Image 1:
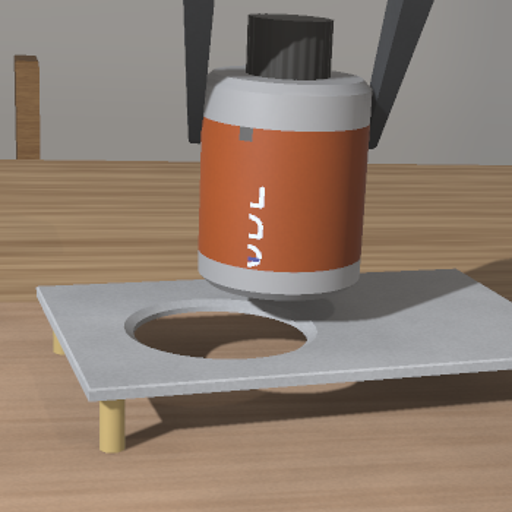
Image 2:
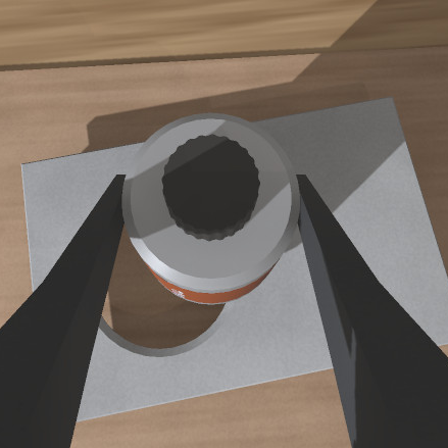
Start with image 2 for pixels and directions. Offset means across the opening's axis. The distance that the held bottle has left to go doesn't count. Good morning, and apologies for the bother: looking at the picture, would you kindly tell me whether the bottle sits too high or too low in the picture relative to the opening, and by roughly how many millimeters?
Too high, by 9.5 mm

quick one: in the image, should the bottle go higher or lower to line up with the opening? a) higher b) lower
b

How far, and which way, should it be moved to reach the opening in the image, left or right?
13.5 mm left
